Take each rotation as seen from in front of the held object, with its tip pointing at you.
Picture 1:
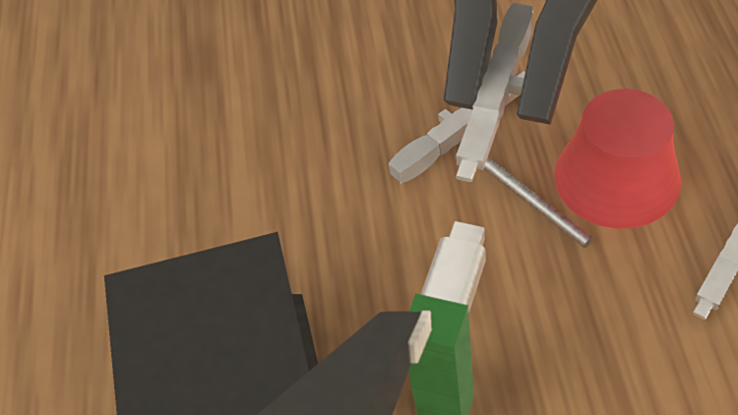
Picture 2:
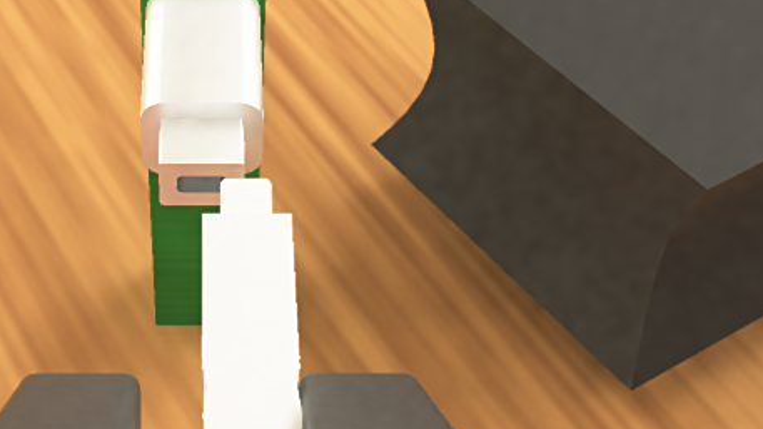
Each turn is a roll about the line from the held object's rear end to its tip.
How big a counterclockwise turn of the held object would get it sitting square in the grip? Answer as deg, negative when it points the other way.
0.0
